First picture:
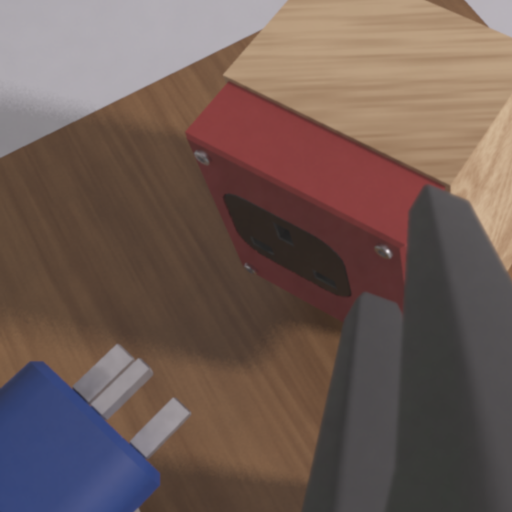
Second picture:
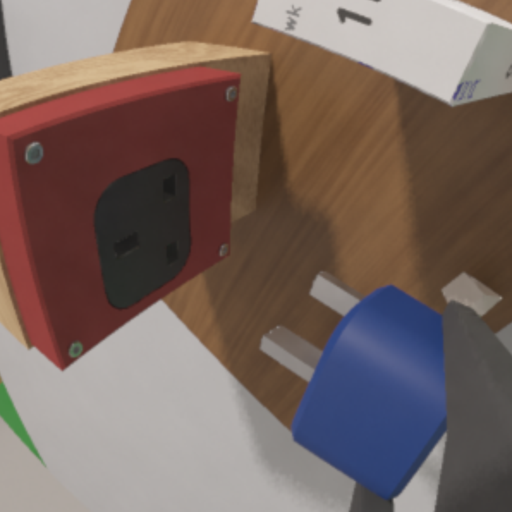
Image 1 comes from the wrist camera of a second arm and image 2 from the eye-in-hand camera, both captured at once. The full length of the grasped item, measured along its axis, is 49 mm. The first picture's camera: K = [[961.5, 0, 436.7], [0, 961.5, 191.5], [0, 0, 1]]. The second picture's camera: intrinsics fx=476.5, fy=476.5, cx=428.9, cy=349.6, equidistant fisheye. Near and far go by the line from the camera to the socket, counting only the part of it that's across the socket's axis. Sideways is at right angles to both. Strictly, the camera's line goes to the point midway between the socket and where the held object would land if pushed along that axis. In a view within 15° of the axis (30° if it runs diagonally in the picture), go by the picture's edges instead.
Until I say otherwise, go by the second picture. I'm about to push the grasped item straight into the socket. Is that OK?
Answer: No. Tilt the grasped item's tail end 7° up in the image and 7° closer to the camera, pivoting on its tip. Roll it 13° counterclockwise, as seen from its tail end. Move the grasped item 6 mm up in the image and 13 mm closer to the camera. Then slide it straight in.
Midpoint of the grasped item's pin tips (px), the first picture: [150, 371]
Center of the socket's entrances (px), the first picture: [287, 247]
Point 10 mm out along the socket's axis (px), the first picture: [267, 275]
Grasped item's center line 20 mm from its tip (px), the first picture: [93, 427]
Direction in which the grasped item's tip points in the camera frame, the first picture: [0.64, -0.67, 0.38]
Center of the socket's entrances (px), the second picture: [147, 234]
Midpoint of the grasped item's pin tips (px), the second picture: [284, 325]
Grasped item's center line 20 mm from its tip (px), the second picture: [347, 366]
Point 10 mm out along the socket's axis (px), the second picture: [169, 245]
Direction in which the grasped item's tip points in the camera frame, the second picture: [-0.85, -0.53, 0.03]
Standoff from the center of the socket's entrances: 47 mm
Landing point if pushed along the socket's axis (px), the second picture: [164, 264]
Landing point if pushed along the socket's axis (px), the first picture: [254, 236]
